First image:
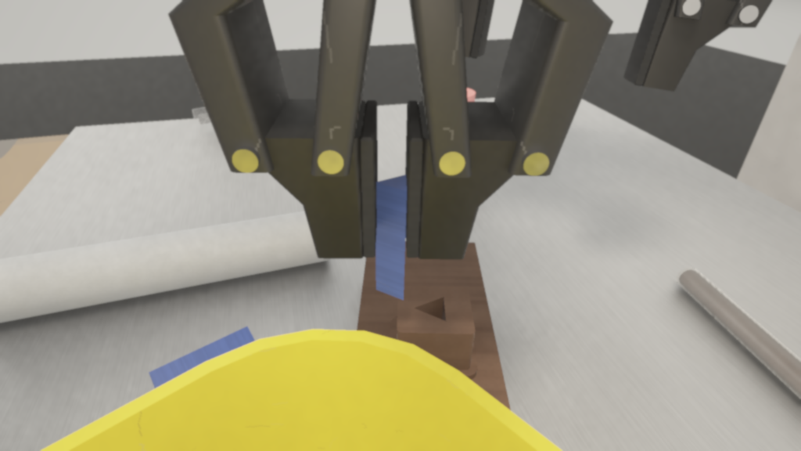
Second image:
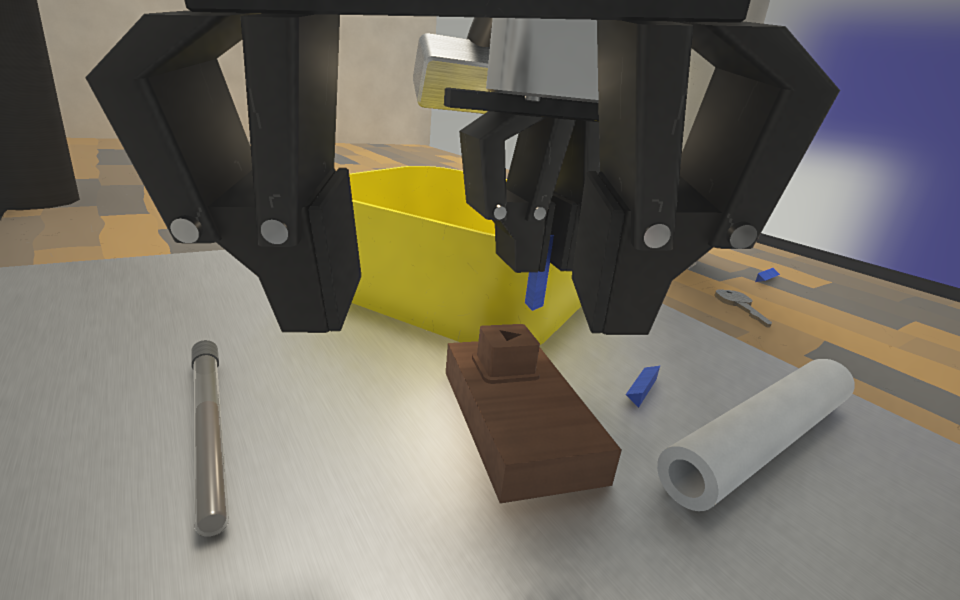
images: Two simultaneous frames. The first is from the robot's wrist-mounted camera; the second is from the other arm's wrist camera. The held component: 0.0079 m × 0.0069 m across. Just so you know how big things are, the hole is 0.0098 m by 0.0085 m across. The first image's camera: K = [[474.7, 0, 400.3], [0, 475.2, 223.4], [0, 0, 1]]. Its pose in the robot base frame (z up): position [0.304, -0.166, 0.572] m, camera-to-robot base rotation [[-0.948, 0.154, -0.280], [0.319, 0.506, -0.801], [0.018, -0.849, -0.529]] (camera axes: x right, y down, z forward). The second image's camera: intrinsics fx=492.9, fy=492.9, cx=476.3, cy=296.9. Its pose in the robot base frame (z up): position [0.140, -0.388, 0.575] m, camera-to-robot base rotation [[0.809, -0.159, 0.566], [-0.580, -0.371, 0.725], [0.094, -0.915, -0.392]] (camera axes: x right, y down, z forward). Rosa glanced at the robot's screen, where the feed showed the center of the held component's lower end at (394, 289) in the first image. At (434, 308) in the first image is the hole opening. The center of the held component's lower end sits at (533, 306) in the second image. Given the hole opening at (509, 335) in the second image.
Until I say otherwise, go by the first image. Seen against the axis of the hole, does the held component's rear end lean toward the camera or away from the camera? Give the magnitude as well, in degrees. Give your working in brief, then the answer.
Leading end at (394, 289)
30 mm back along its center line: (395, 184)
If it were straight, that would be at (395, 184)
The difference has a component of 0.5 px toward the camera
At about 2.09 px/mm, that's 0.5 / 2.09 = 0.2 mm
Its rear end leans asin(0.2 / 30) = 0° that way
Answer: 0°
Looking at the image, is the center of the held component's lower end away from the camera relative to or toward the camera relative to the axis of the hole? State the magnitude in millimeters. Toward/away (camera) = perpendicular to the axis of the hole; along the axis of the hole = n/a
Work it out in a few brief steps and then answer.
The first image: leading end at (394, 289), hole at (434, 308)
The second image: leading end at (533, 306), hole at (509, 335)
Let g be the gap along the axis, d the offset away from the first image's camera, and s the offset to the right in the first image
s ≈ -10.8 mm
In the first image it looks 3.8 mm out along the axis: 0.75 g + 0.67 d + 0.04 s = 3.8
In the second image it looks 13.1 mm out along the axis: 0.89 g - 0.42 d - 0.16 s = 13.1
Solving: g = 10.3 mm, d = -5.2 mm
Answer: Toward, 5.2 mm
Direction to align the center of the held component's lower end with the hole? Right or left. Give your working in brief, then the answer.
Leading end at (394, 289), hole at (434, 308)
Gap along the axis ≈ 10.3 mm
Pushed straight in, it lands at (393, 319)
Its miss has a component of 40.2 px left
Scale that way ≈ 3.71 px/mm
Offset = 40.2 / 3.71 = 10.8 mm
Answer: Right
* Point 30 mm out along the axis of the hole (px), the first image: (441, 214)
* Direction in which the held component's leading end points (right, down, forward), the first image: [-0.02, 0.84, 0.54]
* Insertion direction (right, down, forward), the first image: [-0.02, 0.85, 0.53]
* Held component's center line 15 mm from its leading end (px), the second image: (538, 272)
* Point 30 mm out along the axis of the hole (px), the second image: (518, 266)
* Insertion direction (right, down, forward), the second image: [-0.09, 0.92, 0.39]
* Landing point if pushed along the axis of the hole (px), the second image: (530, 328)
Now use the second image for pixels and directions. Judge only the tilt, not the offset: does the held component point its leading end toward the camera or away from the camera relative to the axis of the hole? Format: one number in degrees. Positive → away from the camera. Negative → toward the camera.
0
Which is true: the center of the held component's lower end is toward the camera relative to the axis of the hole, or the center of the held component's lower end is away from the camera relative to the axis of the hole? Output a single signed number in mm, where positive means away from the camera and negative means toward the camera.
8.9
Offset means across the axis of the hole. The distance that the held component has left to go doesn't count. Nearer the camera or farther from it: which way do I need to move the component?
Nearer the camera.
